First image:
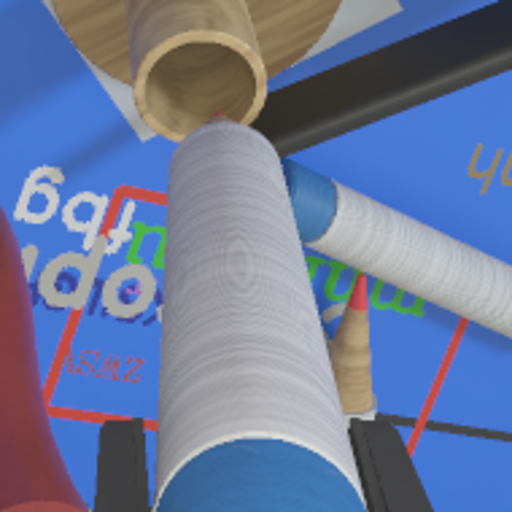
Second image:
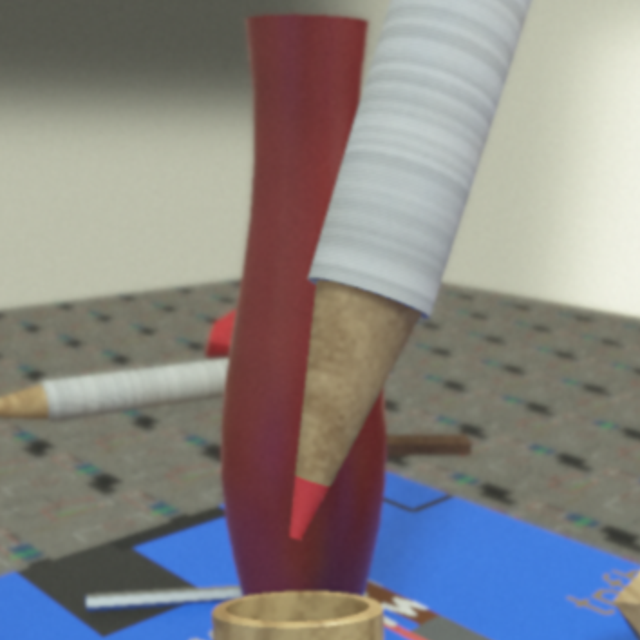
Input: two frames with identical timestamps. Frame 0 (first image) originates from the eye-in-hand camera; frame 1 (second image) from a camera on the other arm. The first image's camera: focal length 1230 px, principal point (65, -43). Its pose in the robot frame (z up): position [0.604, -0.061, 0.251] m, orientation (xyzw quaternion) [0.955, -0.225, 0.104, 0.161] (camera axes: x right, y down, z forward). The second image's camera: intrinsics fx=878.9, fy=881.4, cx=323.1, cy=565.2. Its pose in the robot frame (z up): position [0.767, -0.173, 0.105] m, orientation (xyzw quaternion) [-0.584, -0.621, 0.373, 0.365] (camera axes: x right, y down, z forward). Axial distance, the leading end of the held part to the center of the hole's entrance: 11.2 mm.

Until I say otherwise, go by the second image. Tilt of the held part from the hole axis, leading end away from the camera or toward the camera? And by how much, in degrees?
3° away
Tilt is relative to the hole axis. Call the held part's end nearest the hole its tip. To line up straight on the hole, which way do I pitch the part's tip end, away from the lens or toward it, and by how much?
Toward the lens, 3°
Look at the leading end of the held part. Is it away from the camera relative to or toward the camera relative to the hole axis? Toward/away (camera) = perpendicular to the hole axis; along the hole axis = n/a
Toward
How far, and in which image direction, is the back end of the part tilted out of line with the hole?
18° to the right
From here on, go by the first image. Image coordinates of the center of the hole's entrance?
(200, 90)
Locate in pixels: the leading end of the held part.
(219, 116)
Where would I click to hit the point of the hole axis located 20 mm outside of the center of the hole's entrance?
(210, 147)
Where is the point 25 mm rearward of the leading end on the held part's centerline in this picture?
(222, 155)
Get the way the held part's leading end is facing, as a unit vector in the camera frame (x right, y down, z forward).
[0.10, -0.14, 0.99]
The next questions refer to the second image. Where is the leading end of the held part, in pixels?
(295, 537)
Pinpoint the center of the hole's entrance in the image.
(297, 606)
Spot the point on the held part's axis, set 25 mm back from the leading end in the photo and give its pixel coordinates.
(344, 377)
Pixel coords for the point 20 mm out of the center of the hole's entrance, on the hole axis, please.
(295, 478)
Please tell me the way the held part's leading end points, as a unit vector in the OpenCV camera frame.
[-0.30, 0.94, 0.19]
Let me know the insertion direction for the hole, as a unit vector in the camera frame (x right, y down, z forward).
[0.02, 0.99, 0.15]
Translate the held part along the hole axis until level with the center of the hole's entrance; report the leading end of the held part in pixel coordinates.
(296, 610)
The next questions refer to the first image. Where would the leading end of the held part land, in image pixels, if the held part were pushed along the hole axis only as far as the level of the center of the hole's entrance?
(212, 85)
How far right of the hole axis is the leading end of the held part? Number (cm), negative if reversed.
0.26
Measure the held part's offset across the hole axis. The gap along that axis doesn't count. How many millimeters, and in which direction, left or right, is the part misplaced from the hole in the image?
2.6 mm, right
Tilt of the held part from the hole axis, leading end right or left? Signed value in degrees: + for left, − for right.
-2
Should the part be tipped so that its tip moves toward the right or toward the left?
Its tip should move toward the left.
